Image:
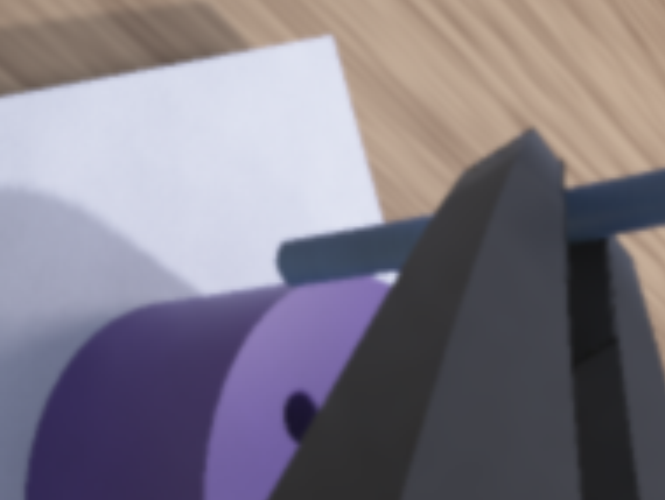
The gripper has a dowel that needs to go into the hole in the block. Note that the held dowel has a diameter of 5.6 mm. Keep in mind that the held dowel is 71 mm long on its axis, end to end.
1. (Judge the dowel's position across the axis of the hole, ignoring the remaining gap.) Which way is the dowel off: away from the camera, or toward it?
toward
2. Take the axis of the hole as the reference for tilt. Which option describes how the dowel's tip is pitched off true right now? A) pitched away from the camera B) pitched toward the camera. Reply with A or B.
A
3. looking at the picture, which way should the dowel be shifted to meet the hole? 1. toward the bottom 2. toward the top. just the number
1
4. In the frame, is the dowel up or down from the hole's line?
It's up from the line in the frame.
